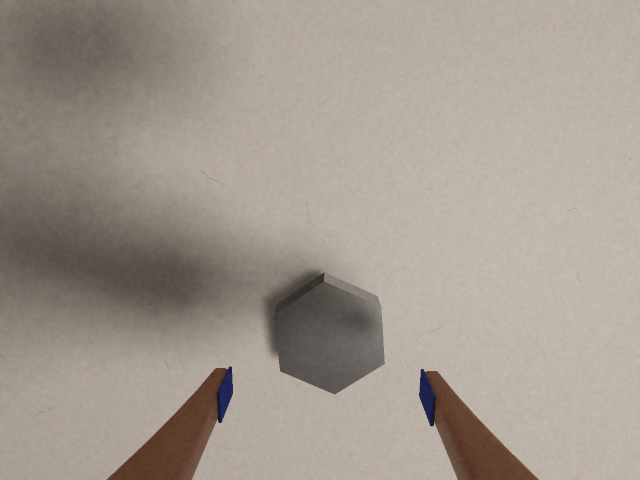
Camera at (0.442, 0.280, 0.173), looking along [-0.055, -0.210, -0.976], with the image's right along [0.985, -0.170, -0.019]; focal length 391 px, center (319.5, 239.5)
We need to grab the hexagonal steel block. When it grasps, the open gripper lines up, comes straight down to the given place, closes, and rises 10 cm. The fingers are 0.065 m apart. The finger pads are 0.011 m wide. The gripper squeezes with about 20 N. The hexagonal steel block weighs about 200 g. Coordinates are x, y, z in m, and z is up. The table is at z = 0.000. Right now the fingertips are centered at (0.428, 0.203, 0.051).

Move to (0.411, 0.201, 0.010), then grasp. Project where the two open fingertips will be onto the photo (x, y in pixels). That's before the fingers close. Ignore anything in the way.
(217, 339) and (361, 341)

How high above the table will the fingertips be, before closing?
0.010 m

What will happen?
A finger hits the hexagonal steel block on the way in.

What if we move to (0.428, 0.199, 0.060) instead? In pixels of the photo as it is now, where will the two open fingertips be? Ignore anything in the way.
(228, 407) and (428, 410)

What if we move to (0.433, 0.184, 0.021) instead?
(269, 380) and (420, 382)

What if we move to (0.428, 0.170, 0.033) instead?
(260, 427) and (419, 430)

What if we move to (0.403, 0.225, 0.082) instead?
(92, 387) and (340, 391)
